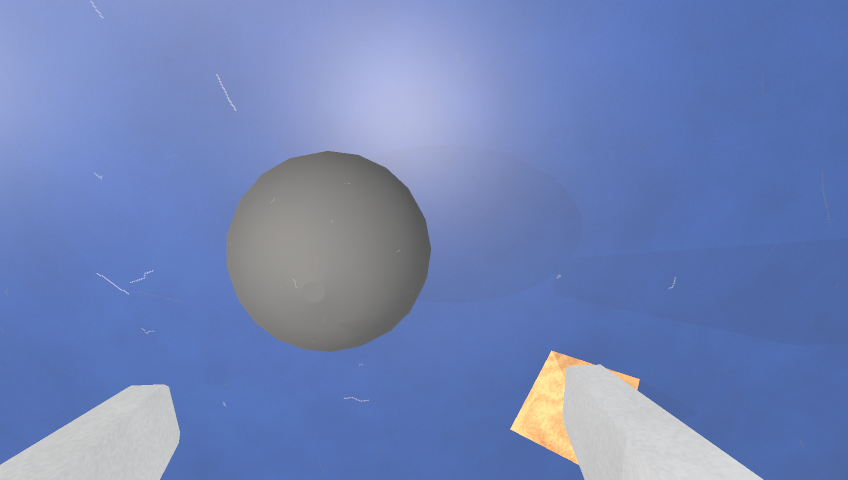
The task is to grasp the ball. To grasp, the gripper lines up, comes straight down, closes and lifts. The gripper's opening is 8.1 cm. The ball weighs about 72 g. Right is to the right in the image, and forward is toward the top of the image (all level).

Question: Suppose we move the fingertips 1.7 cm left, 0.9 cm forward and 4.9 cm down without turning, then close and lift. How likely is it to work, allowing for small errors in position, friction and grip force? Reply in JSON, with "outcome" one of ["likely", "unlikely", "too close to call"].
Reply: {"outcome": "likely"}
